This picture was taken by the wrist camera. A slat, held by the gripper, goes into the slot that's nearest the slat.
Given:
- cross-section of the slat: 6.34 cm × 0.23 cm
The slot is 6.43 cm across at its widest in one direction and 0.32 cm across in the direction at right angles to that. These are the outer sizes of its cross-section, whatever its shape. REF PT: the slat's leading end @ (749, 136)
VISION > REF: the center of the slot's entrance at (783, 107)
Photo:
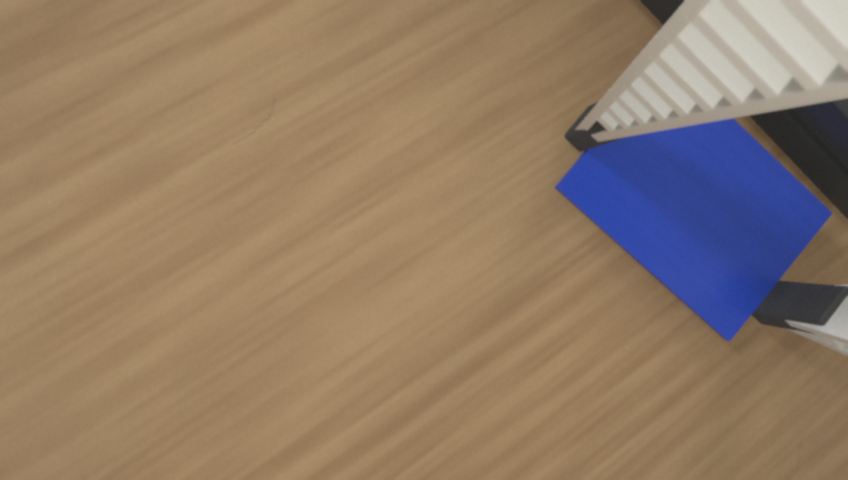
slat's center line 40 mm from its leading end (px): (655, 251)
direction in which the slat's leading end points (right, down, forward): [0.64, -0.77, 0.05]
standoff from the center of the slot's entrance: 9.0 mm
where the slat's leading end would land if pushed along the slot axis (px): (766, 112)
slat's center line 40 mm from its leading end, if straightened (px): (666, 248)
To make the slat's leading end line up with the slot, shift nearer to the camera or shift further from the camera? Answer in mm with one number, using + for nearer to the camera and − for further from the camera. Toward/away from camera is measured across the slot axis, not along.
5.0
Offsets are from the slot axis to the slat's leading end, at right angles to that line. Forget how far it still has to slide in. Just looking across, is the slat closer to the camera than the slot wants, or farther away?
farther away
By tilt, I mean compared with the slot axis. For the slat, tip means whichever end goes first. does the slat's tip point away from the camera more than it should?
no
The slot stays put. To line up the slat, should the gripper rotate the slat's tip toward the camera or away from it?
Rotate the tip 9.7° away from the camera.
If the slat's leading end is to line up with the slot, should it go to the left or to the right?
right
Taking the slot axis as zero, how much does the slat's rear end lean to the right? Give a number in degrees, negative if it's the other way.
-2.8
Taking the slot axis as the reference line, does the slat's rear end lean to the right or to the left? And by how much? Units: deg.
left, 2.8 degrees
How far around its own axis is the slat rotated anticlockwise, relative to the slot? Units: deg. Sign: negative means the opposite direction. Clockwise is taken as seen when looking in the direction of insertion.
1.6
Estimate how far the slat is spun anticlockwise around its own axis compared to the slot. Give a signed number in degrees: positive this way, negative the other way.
1.6
